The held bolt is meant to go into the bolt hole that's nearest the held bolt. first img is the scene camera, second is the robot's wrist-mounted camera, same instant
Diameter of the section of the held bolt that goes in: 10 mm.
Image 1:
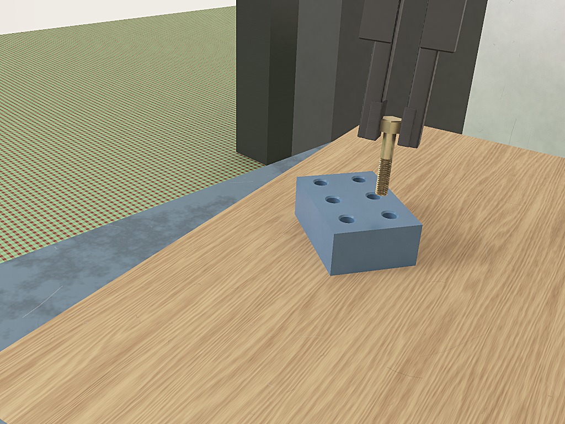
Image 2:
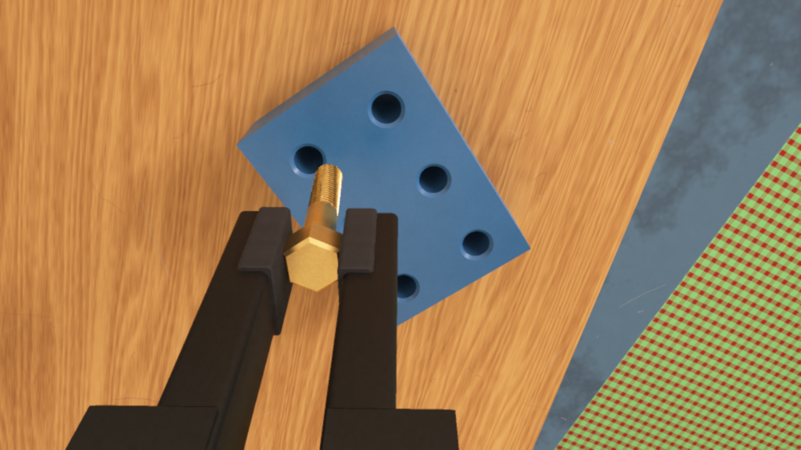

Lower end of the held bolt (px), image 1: (381, 193)
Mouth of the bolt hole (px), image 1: (389, 214)
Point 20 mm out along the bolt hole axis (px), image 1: (392, 192)
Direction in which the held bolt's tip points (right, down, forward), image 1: [-0.08, 0.92, 0.39]
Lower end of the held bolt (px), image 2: (328, 176)
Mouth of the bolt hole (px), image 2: (308, 161)
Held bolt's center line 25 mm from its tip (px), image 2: (323, 207)
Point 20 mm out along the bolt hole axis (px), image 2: (302, 177)
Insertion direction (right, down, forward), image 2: [-0.04, -0.39, 0.92]
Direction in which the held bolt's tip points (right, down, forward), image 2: [-0.04, -0.48, 0.88]
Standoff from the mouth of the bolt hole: 16 mm
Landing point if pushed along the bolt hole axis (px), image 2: (331, 162)
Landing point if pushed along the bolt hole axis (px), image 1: (378, 212)

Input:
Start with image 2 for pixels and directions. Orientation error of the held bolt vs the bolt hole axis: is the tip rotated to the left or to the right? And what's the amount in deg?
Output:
1.7 degrees left

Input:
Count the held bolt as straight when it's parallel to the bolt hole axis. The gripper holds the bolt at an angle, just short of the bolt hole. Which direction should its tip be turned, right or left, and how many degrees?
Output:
Right, 1.7 degrees

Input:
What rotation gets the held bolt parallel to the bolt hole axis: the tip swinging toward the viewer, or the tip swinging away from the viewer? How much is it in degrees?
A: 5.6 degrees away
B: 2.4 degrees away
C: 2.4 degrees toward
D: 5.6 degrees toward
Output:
A

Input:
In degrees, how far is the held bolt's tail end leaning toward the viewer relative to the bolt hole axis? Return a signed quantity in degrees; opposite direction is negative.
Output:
-5.6

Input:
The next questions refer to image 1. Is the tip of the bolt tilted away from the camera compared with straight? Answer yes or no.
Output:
no
